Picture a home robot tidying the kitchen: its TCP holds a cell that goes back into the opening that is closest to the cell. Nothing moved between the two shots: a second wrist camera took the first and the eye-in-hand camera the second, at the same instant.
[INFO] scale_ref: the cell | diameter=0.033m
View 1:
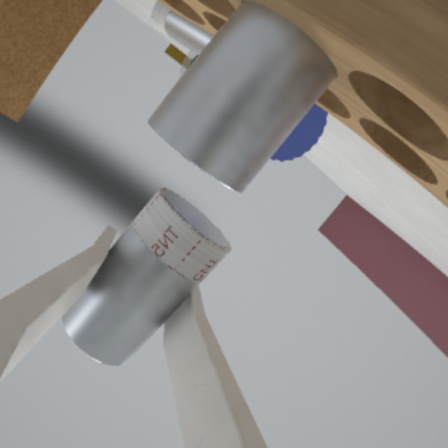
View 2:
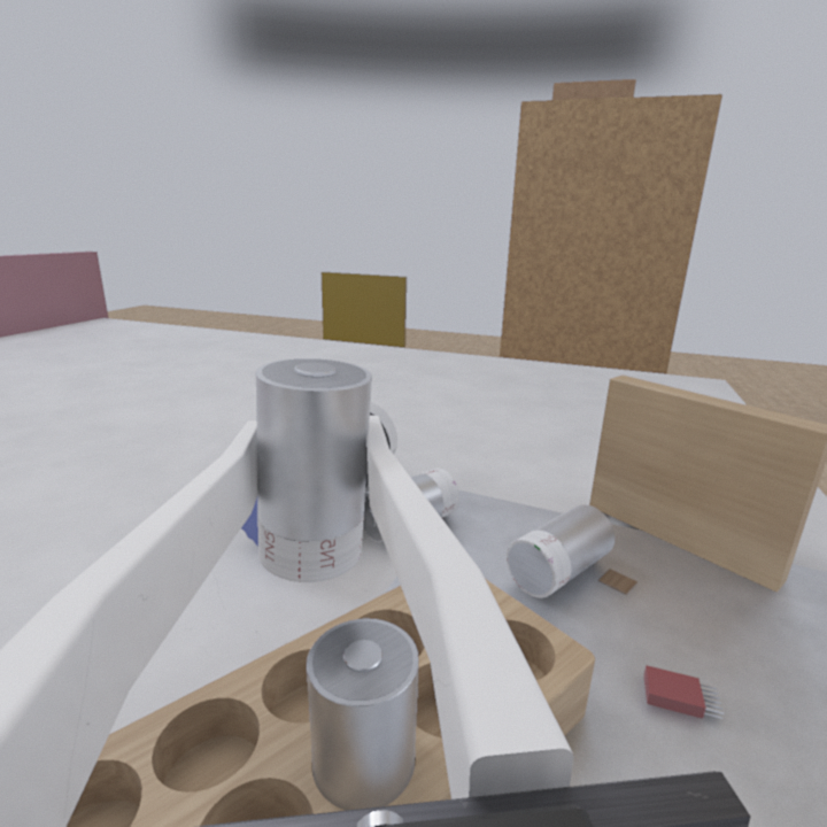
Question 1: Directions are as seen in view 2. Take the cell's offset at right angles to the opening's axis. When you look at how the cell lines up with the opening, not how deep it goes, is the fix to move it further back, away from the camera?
Yes

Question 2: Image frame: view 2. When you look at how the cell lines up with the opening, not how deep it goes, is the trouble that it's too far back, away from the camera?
No

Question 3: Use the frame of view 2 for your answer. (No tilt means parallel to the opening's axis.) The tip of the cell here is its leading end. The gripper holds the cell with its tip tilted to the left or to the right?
The tip is tilted to the left.

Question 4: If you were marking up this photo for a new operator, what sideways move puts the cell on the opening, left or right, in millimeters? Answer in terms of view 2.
Left, 3.6 mm

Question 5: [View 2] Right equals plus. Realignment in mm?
-3.6 mm
